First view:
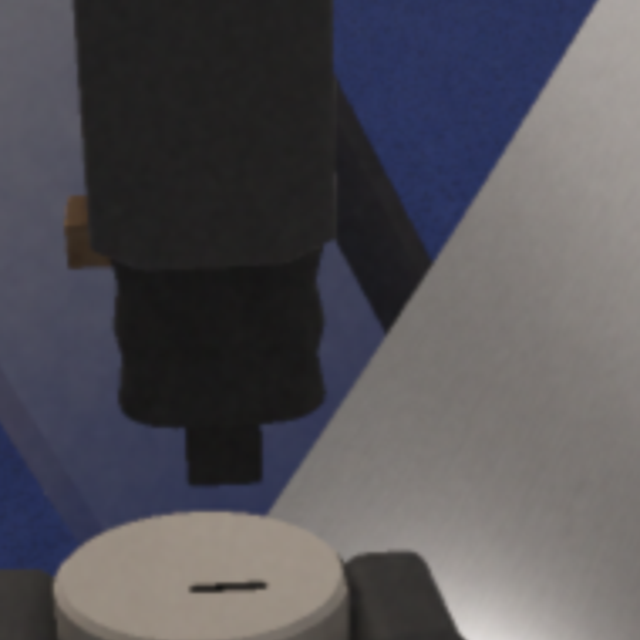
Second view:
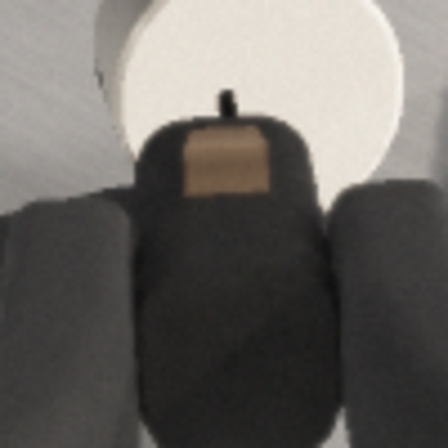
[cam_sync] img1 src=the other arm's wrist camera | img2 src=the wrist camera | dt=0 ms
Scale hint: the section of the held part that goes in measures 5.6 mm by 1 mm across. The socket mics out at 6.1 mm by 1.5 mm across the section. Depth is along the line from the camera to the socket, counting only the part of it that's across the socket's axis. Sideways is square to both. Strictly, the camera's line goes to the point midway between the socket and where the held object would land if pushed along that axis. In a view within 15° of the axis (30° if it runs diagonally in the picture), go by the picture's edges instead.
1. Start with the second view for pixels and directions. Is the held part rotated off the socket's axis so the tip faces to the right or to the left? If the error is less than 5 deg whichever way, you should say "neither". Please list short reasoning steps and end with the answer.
Tip at (222, 172)
30 mm back along its center line: (237, 337)
If it were straight, that would be at (298, 335)
The difference has a component of 55.6 px to the left
At about 16.35 px/mm, that's 55.6 / 16.35 = 3.4 mm
Its rear end leans asin(3.4 / 30) = 7° that way, so its tip points to the right
So: right
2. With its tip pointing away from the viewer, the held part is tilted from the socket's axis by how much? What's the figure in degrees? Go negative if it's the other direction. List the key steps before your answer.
If it were straight, the held part would be seen about 22° from end-on
It's seen about 20° from end-on
Its rear end leans 22 - 20 = 2° toward the viewer, so its tip points away from the viewer
So: 2
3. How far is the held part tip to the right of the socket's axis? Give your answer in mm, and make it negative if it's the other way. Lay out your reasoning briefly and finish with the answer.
Tip at (222, 172), socket at (228, 125)
Gap along the axis ≈ 10.1 mm
Pushed straight in, it lands at (201, 128)
Its miss has a component of 25.0 px to the left
Scale that way ≈ 12.75 px/mm
Offset = 25.0 / 12.75 = 2.0 mm
So: -2.0
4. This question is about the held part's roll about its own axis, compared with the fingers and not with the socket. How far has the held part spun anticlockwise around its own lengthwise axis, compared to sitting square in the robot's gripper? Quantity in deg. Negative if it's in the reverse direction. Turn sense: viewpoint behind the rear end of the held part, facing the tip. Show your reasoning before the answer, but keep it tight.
Across its tip, its midline runs from (215, 172) to (228, 171)
Square in the fingers, that would run from (215, 172) to (228, 171)
So it's rolled about 0°
So: 0
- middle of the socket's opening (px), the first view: (228, 587)
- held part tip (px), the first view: (225, 482)
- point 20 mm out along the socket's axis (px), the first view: (220, 349)
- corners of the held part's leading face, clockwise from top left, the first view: (187, 480), (262, 476), (263, 483), (188, 487)
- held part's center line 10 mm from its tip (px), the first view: (220, 364)
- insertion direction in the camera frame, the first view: [0.04, 0.99, 0.13]
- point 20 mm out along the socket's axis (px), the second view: (273, 216)
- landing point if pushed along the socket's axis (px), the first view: (229, 600)
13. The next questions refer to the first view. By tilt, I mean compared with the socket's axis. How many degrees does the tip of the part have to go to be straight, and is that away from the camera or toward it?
7°, toward the camera
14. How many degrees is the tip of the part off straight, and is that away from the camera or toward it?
7°, away from the camera
